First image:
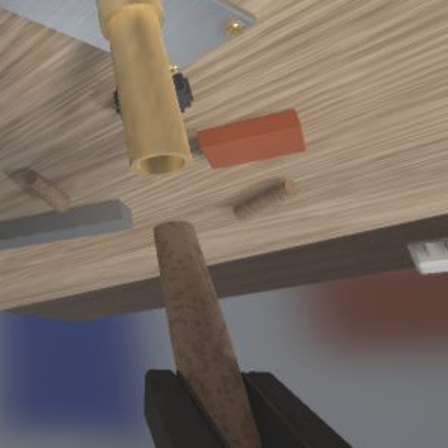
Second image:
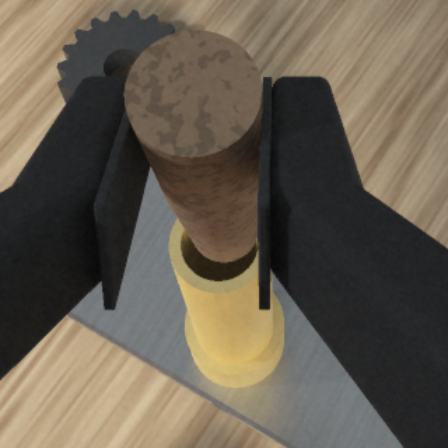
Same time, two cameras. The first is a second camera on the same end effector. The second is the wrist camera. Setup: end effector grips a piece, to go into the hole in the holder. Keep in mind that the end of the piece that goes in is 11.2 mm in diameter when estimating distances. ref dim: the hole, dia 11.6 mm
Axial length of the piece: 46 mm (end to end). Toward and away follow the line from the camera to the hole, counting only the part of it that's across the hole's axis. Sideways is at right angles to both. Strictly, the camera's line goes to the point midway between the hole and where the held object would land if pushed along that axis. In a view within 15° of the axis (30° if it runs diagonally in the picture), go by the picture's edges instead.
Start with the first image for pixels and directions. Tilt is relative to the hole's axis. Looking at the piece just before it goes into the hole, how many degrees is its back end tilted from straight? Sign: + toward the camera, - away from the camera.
+5°
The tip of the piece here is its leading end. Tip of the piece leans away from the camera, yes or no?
Yes
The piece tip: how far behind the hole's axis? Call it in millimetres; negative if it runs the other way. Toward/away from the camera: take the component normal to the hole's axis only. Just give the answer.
-5
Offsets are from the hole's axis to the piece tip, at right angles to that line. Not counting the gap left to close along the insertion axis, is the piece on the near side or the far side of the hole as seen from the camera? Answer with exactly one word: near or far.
near
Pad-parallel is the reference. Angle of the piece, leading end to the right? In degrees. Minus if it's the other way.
0
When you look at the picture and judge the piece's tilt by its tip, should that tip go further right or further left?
The tip should go further right.
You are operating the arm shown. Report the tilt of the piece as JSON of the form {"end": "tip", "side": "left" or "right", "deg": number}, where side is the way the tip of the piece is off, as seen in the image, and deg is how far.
{"end": "tip", "side": "left", "deg": 2}
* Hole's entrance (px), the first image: (160, 165)
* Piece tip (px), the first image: (173, 228)
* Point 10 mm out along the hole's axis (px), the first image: (168, 202)
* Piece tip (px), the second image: (224, 228)
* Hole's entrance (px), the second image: (219, 243)
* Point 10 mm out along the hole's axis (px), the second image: (215, 219)
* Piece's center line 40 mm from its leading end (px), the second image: (198, 116)
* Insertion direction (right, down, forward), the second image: [0.00, 0.49, 0.87]
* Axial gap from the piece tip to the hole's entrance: 18 mm
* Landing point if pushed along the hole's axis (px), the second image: (231, 270)
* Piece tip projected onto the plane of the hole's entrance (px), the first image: (158, 157)
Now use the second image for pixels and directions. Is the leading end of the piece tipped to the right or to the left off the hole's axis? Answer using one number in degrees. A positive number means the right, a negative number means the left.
1
